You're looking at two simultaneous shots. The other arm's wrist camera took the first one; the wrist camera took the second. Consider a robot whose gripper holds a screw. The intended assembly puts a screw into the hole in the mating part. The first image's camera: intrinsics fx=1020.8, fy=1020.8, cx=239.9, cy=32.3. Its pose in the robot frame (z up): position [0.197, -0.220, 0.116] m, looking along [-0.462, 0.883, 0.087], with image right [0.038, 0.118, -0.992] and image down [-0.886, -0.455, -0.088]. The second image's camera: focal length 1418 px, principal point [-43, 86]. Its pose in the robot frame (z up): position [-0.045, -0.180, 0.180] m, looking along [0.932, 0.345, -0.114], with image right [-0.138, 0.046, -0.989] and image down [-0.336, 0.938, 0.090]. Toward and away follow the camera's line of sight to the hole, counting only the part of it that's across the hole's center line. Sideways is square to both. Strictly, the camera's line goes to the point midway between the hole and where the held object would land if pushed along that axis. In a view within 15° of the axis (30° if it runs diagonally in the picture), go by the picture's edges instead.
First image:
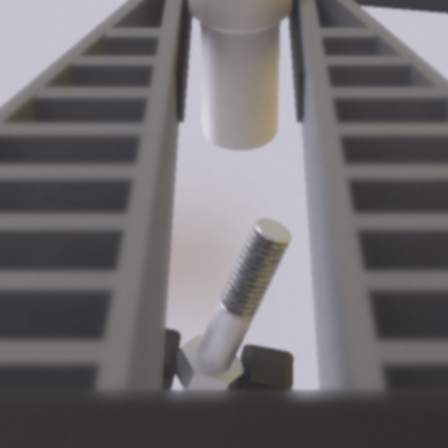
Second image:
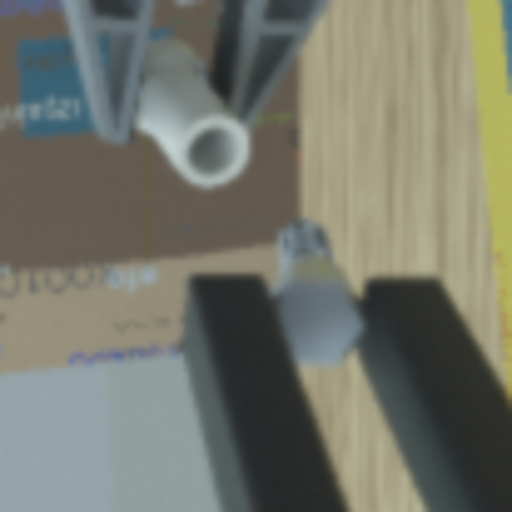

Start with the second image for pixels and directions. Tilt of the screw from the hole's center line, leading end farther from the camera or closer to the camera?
Farther
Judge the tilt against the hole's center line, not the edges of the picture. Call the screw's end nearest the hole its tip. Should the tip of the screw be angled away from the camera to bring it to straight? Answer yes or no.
no
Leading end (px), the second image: [303, 241]
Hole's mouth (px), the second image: [213, 151]
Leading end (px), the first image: [273, 229]
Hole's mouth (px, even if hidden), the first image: [240, 127]
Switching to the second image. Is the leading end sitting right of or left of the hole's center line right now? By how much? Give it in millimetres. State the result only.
Right, 2.0 mm
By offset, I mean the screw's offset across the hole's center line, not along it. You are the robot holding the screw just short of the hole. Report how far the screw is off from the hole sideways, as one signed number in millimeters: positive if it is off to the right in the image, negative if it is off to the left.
+2.0 mm
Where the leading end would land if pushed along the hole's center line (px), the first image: [276, 117]
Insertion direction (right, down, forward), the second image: [-0.17, -0.39, 0.90]
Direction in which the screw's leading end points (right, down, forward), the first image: [0.37, -0.88, -0.31]
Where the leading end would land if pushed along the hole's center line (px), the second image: [245, 167]
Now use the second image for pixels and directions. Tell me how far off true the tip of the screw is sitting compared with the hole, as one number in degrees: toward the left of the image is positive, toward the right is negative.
-9°
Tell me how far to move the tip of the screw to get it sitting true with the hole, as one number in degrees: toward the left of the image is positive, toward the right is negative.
9°
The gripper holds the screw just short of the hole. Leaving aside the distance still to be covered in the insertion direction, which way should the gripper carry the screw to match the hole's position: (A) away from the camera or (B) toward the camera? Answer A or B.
B
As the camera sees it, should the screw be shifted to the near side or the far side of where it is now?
the near side
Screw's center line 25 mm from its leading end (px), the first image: [211, 362]
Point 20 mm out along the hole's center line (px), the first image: [240, 240]
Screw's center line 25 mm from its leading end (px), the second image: [313, 310]
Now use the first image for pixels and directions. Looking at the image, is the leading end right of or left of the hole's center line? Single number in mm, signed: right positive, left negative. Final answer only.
+4.8
